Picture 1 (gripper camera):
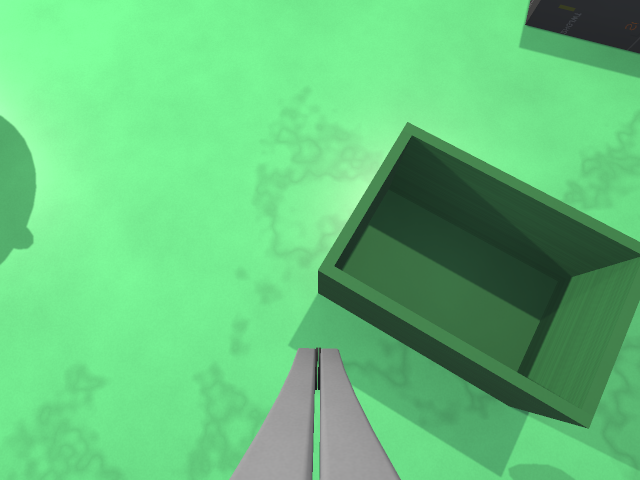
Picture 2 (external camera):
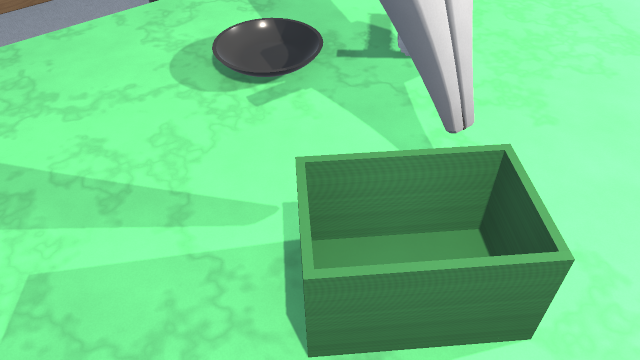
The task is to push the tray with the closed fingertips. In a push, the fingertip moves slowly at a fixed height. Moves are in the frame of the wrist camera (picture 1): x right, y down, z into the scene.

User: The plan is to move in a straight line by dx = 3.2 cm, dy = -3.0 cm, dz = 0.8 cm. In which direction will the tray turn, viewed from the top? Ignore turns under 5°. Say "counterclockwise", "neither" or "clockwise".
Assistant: clockwise

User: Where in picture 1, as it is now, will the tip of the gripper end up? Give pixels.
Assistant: (408, 263)

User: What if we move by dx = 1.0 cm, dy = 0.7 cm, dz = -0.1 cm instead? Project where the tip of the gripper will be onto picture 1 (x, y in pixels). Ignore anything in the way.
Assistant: (348, 375)

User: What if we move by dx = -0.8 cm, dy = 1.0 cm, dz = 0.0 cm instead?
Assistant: (293, 383)
